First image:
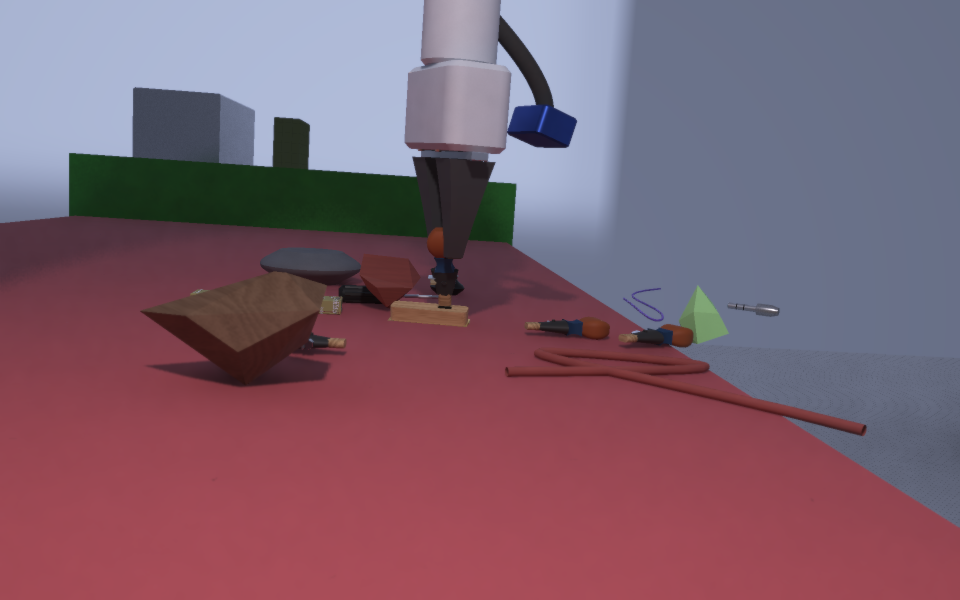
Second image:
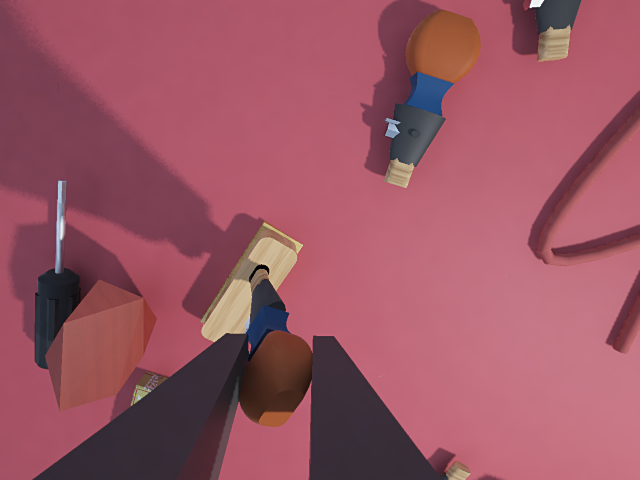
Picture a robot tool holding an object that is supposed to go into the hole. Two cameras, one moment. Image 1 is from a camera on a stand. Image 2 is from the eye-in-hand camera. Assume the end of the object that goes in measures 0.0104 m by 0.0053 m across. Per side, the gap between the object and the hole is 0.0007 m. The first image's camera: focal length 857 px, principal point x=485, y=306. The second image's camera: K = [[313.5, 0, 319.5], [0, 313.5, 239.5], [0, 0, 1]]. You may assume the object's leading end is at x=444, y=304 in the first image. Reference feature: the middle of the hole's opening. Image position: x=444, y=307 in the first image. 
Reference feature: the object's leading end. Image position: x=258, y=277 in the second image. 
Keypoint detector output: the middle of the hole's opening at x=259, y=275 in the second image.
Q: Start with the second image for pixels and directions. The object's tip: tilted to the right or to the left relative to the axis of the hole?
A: left

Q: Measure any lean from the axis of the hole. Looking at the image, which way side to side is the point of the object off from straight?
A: Left

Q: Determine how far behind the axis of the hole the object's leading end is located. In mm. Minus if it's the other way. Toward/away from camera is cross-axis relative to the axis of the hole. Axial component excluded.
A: 0.0

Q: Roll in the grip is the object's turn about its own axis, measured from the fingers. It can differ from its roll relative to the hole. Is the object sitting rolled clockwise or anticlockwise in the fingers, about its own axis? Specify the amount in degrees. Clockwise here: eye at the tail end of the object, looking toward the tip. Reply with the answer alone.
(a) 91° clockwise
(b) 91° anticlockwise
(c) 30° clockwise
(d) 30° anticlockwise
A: c

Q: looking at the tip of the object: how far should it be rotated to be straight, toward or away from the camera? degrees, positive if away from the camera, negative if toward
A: +5°

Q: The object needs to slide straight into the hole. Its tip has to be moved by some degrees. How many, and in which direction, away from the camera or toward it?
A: 5 degrees, away from the camera.

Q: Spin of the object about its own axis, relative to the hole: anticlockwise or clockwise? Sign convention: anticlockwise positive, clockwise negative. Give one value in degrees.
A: 3

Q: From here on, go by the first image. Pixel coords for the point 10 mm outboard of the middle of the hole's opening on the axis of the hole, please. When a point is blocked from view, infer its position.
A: x=445, y=295

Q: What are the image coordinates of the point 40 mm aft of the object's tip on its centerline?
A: x=444, y=258

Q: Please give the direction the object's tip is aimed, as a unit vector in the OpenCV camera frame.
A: [-0.01, 0.89, 0.46]

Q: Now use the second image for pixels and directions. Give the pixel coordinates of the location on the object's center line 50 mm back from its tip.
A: x=274, y=367

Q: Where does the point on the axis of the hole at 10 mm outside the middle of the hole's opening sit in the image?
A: x=257, y=286

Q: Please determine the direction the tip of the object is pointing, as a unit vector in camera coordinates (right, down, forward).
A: [-0.26, -0.46, 0.85]

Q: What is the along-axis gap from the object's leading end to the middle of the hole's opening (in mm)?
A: 2.5 mm

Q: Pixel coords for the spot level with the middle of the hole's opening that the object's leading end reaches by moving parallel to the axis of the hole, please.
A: x=259, y=275

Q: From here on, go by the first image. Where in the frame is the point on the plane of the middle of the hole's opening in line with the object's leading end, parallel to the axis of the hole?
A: x=444, y=307
